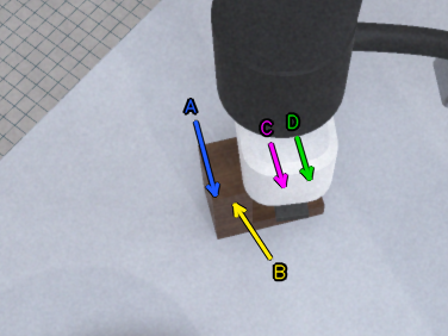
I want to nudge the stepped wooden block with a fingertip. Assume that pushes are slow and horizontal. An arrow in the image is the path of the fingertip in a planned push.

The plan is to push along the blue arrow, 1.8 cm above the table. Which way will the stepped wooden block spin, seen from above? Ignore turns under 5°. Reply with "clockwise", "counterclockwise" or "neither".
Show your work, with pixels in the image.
The push goes from (195, 122) to (215, 194).
In the image, it goes mostly down.
The center of mass is at (243, 191). Projected to the push's height, it's at (244, 195).
The push's line passes left of the center of mass.
Pushing down, left of the center of mass, turns it counterclockwise.
Answer: counterclockwise
